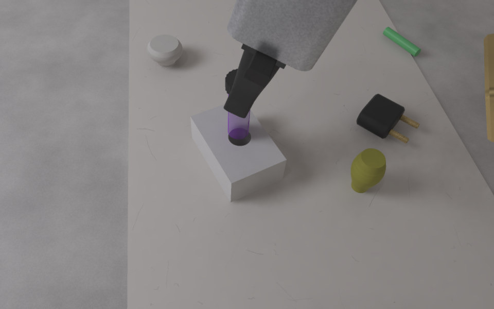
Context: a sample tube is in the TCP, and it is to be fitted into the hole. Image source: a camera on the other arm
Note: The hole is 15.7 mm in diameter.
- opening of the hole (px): (239, 136)
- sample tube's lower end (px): (238, 131)
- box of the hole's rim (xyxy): [228, 128, 251, 145]
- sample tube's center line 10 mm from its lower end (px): (238, 122)
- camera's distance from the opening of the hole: 28.5 cm
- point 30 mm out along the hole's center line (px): (241, 106)
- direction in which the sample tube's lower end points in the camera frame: [-0.04, 0.57, 0.82]
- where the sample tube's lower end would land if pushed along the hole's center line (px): (238, 133)
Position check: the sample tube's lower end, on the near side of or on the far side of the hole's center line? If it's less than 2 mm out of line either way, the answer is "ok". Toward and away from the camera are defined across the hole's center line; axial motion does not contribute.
far side
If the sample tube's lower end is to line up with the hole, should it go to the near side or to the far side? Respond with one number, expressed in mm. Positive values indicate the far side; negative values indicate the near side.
-3
